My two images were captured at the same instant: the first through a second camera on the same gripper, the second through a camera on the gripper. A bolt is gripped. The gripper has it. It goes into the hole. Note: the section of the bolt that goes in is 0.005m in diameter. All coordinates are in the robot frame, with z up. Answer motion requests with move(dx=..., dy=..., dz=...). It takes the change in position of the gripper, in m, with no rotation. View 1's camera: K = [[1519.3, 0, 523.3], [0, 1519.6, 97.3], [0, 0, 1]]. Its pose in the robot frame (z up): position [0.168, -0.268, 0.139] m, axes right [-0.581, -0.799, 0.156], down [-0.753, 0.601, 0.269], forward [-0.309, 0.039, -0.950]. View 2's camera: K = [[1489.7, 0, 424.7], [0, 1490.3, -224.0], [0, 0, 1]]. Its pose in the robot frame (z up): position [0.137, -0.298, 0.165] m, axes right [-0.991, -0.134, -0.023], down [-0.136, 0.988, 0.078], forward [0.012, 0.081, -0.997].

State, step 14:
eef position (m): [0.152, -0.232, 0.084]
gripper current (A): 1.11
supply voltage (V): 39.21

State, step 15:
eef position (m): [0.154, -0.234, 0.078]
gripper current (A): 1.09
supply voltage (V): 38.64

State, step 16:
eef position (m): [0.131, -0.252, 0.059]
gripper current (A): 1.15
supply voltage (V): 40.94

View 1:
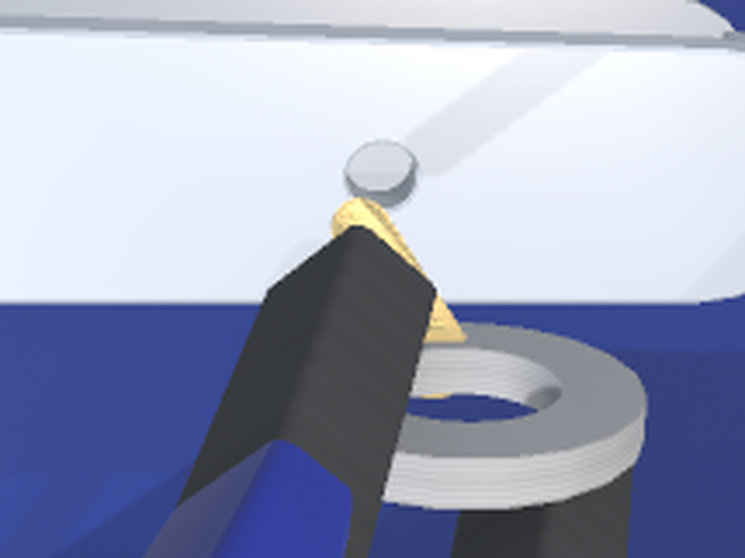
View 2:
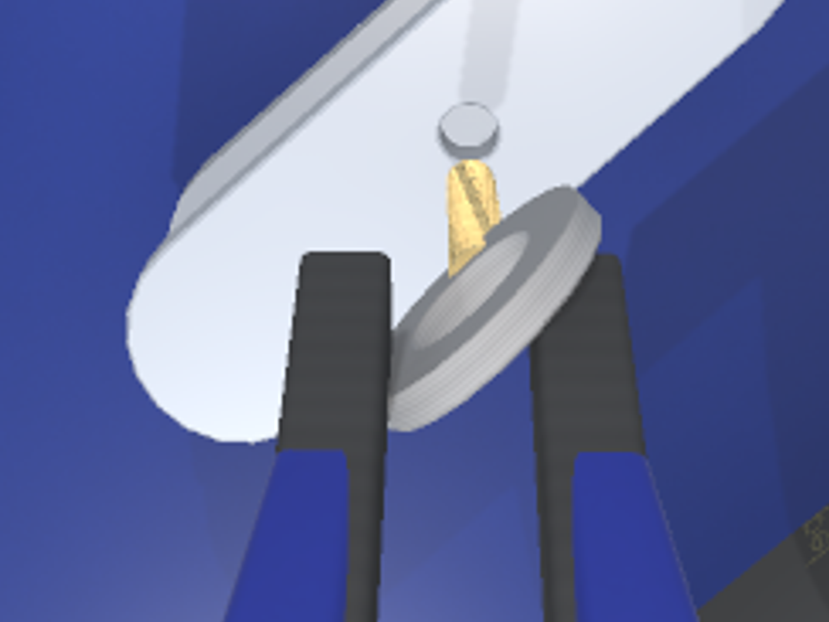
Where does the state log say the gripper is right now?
[0.131, -0.252, 0.059]

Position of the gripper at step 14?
[0.152, -0.232, 0.084]
